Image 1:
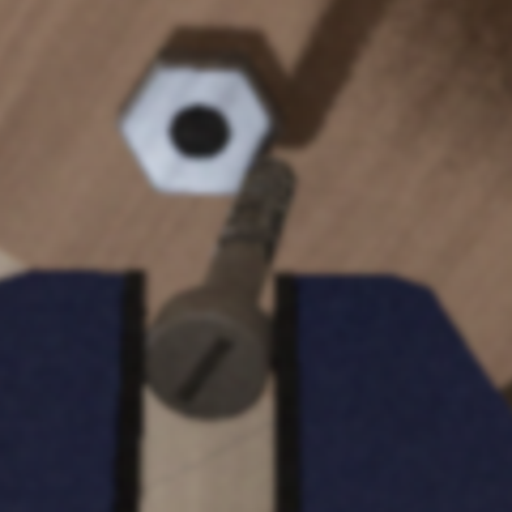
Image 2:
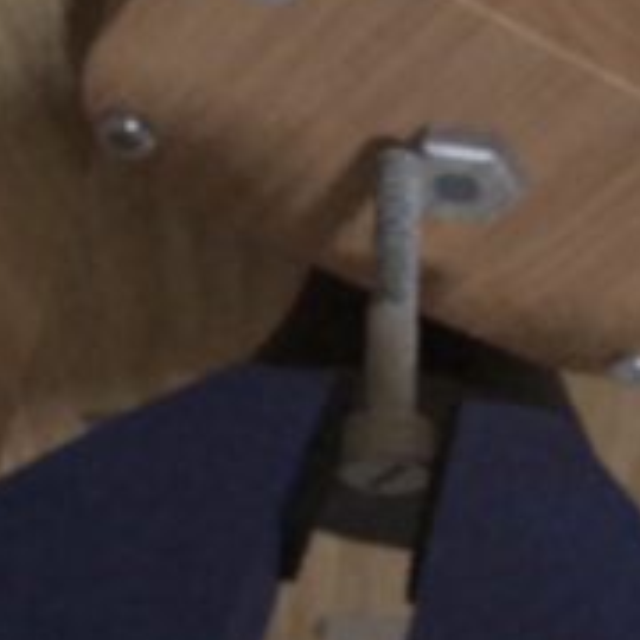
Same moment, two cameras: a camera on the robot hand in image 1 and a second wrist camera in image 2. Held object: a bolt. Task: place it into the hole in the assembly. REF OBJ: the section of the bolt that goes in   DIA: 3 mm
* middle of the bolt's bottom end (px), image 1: (270, 179)
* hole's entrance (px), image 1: (199, 132)
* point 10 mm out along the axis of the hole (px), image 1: (188, 213)
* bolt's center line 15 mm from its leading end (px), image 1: (229, 298)
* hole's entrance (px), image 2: (455, 189)
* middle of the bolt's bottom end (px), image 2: (398, 162)
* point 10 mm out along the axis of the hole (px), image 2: (436, 314)
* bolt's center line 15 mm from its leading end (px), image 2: (390, 364)
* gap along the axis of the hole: 0.3 mm
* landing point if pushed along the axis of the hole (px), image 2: (398, 158)
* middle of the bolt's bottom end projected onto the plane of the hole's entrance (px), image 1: (270, 177)

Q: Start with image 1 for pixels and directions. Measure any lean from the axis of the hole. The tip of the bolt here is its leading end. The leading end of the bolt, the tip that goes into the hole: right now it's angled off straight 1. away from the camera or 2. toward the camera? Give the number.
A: 1

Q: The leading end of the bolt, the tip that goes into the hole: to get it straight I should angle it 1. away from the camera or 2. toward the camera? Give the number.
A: 2

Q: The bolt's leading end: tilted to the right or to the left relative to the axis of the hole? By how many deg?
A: right, 6°

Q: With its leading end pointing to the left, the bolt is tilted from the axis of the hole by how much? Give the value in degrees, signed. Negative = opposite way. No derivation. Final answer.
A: -6

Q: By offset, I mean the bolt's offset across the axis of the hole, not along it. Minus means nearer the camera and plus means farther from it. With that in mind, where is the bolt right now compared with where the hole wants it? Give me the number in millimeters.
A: +2.3 mm

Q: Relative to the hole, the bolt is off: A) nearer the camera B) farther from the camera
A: B

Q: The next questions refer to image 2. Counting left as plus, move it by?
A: -4.0 mm

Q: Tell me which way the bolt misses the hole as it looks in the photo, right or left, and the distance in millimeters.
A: Left, 4.0 millimeters
